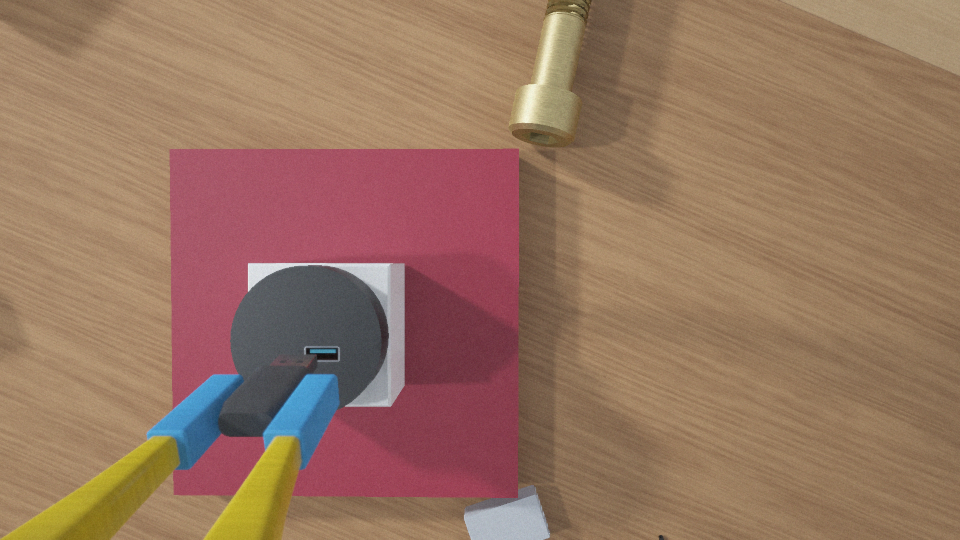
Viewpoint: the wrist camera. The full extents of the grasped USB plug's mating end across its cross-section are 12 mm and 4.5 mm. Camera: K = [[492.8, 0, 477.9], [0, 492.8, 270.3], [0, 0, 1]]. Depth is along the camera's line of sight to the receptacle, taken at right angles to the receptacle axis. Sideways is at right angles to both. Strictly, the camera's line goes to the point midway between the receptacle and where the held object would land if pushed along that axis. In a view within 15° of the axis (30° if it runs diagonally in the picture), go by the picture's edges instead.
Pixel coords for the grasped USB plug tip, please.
[298, 360]
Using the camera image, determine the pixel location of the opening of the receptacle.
[322, 354]
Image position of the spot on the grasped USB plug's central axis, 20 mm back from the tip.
[273, 390]
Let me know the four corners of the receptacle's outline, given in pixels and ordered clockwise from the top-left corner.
[305, 347], [338, 347], [338, 360], [305, 360]
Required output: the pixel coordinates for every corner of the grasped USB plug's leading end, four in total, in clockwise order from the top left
[279, 353], [316, 353], [318, 366], [280, 366]
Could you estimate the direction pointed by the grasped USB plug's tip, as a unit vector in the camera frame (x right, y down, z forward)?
[0.00, -0.25, 0.97]
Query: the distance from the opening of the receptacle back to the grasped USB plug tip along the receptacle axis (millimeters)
22.4
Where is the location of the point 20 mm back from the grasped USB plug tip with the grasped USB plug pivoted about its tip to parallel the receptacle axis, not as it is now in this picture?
[271, 374]
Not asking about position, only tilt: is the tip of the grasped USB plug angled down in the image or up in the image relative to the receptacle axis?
up
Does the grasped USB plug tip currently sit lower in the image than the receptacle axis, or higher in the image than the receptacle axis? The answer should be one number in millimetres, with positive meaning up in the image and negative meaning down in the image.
+1.9
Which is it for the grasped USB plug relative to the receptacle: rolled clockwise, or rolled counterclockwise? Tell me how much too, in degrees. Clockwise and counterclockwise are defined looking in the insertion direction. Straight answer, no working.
0.0°
